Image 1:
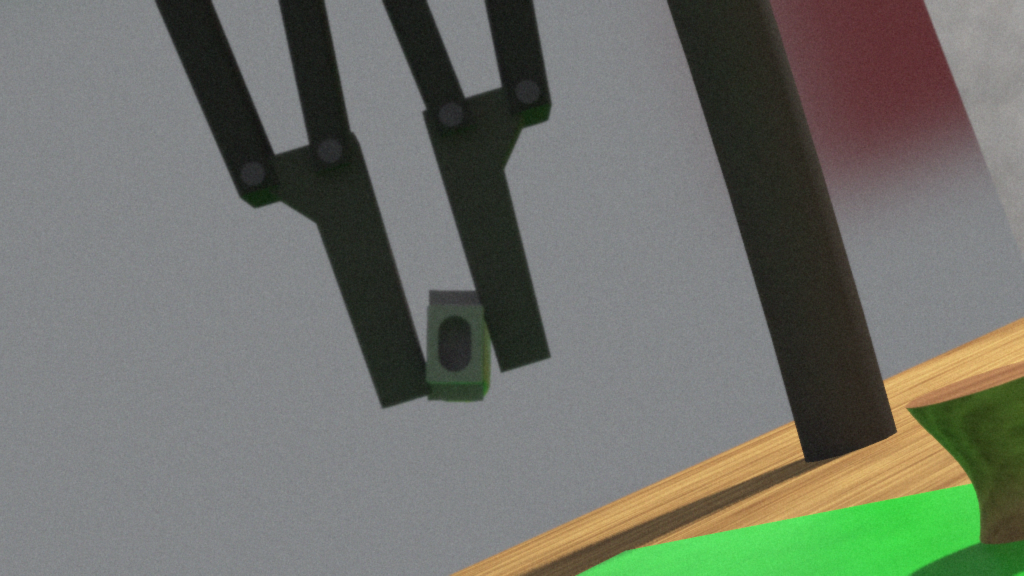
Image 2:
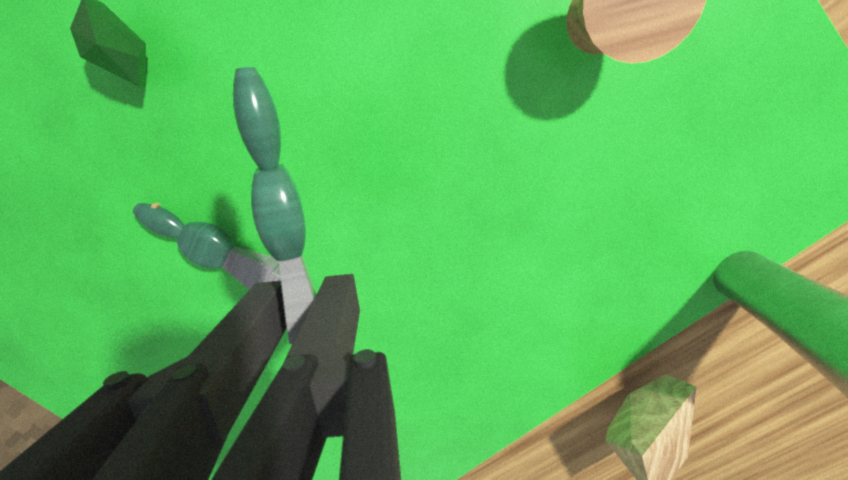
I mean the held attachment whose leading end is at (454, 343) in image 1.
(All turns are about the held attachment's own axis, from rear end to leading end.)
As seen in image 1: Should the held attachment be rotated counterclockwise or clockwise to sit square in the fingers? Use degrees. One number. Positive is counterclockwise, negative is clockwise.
17.6
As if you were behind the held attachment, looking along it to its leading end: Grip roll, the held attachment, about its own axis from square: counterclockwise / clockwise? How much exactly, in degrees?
Counterclockwise, 17.6 degrees
